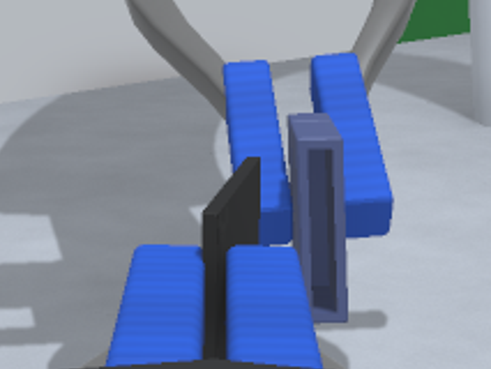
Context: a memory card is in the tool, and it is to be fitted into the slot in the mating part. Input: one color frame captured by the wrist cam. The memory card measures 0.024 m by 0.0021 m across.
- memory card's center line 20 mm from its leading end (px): (227, 279)
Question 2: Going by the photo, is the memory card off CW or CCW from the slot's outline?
It's off 3° CW.
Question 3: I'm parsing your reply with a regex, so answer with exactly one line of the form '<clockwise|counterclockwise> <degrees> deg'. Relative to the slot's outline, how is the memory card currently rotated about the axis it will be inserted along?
clockwise 3 deg
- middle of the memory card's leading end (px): (253, 235)
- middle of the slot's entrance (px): (322, 231)
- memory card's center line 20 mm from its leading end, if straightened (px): (257, 279)
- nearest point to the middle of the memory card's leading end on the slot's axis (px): (326, 241)
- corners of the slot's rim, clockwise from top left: (307, 149), (332, 148), (337, 312), (312, 313)
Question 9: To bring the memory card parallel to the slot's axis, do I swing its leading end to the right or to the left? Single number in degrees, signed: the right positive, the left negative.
-11
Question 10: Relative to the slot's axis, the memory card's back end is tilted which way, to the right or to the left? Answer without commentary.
left
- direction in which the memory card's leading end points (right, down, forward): [0.20, -0.01, 0.98]
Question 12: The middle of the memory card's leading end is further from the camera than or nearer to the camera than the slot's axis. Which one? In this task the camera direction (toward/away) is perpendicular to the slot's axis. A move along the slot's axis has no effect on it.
nearer
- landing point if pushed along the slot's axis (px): (251, 225)
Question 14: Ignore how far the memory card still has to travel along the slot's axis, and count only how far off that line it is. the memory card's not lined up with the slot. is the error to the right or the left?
to the left
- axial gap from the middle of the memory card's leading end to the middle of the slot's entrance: 5.7 mm
